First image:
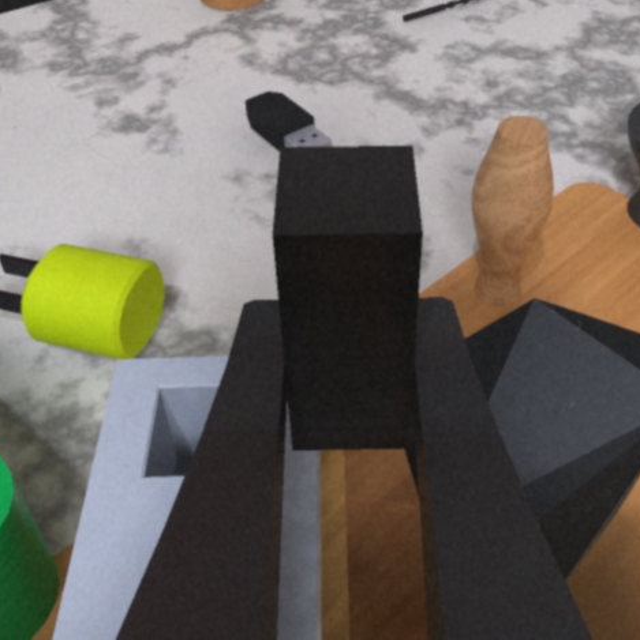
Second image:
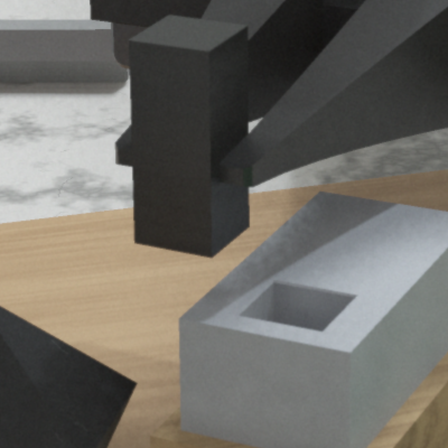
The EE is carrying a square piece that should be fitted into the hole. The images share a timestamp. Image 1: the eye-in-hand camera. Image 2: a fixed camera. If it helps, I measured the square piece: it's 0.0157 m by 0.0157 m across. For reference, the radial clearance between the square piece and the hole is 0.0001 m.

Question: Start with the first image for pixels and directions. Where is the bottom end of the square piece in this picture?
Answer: [349, 402]
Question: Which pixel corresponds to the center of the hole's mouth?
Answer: [205, 427]
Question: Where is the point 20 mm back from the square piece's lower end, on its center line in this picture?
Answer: [348, 305]
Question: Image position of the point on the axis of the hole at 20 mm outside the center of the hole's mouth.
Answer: [187, 339]
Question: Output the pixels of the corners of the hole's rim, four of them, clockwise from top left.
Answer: [159, 386], [260, 383], [255, 471], [143, 475]
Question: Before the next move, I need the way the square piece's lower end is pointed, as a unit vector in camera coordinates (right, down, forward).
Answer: [0.00, 0.75, 0.66]
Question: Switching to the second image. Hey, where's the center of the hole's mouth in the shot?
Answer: [296, 305]
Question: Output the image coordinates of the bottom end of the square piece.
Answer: [192, 235]
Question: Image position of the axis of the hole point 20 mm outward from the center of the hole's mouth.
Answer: [296, 201]
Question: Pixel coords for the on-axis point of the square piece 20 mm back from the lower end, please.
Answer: [190, 133]
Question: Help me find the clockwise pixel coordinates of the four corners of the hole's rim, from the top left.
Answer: [237, 314], [273, 280], [355, 295], [321, 330]
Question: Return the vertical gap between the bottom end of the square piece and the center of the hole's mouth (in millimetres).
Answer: 8.7
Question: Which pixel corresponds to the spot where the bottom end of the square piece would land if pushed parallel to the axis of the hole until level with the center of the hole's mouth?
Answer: [193, 278]
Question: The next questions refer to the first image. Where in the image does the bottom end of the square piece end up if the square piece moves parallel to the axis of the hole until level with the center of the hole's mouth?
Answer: [350, 438]
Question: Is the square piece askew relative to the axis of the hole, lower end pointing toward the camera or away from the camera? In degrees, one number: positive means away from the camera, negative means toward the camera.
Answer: 0
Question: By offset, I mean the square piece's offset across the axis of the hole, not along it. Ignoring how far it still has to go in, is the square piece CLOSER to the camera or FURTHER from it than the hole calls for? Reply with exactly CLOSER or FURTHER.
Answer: CLOSER
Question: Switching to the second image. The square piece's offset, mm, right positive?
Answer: -18.7 mm
